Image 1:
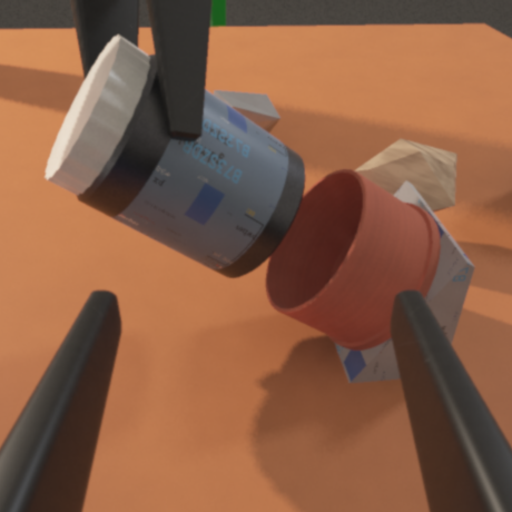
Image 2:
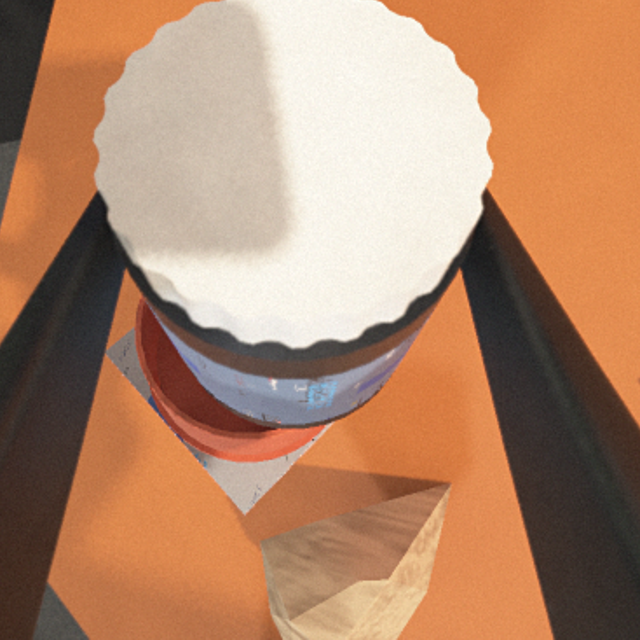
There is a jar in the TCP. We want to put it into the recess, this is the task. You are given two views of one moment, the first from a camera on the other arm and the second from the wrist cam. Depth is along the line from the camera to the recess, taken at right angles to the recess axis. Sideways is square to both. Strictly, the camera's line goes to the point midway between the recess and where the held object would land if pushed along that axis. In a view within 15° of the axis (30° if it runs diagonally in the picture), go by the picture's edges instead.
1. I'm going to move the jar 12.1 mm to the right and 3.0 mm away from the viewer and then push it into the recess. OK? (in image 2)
Not yet. That move goes the wrong way. Swing the jar's back end 3° to the right, pivoting on its leading end. Shift the jar 12.1 mm to the left and 3.0 mm away from the viewer. Then slide it straight in.
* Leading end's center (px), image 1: (261, 216)
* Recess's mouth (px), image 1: (311, 240)
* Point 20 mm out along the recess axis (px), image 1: (274, 219)
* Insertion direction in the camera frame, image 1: [0.82, 0.36, 0.45]
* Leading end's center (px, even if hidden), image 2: (292, 311)
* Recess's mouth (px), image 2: (249, 320)
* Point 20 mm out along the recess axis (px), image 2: (249, 298)
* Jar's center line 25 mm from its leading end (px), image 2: (292, 278)
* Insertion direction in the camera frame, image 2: [-0.06, 0.45, 0.89]
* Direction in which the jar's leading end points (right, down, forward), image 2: [0.00, 0.44, 0.90]
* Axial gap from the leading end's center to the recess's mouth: 21.0 mm
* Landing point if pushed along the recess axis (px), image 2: (288, 333)
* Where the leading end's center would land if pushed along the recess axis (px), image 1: (298, 237)
